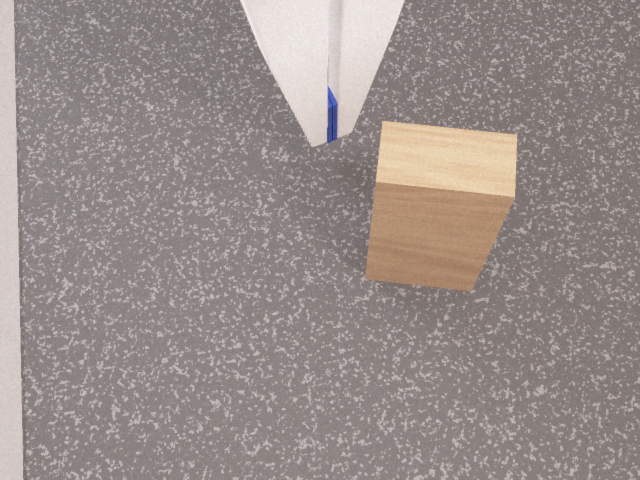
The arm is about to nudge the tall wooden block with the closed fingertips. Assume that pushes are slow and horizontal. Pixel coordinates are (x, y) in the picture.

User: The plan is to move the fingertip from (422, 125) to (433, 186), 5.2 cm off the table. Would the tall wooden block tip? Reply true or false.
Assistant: true
